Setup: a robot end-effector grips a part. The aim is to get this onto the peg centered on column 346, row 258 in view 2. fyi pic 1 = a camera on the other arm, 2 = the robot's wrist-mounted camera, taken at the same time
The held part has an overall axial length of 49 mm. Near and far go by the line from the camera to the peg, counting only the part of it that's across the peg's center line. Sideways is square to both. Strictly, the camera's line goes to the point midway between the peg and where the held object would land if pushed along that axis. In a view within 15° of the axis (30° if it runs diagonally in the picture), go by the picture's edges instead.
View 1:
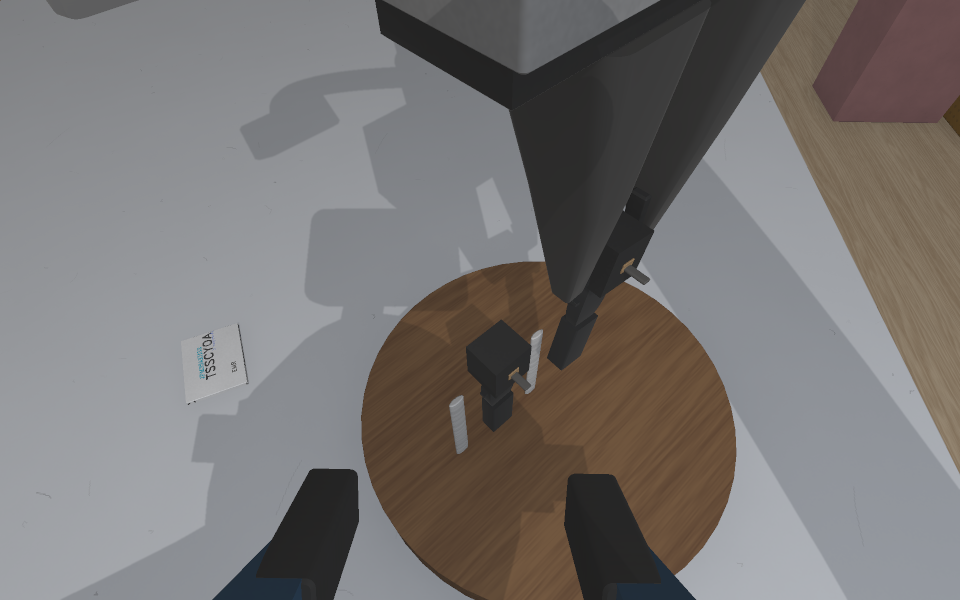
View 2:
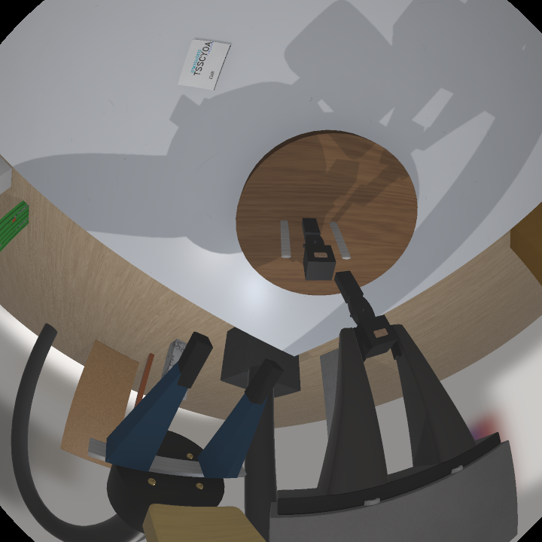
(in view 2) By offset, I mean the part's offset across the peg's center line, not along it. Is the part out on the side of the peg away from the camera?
Yes
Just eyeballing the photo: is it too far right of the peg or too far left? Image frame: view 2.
It's too far left.
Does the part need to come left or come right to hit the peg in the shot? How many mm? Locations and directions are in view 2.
Right, 6 mm
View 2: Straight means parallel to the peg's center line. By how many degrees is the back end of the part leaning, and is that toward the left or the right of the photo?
9°, toward the right.
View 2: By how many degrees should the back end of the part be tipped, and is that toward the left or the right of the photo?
9°, toward the left.
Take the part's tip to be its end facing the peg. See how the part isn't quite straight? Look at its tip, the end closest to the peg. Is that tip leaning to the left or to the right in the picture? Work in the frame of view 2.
Left
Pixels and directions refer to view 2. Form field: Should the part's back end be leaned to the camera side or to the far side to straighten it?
The back end should be leaned 5° to the camera side.
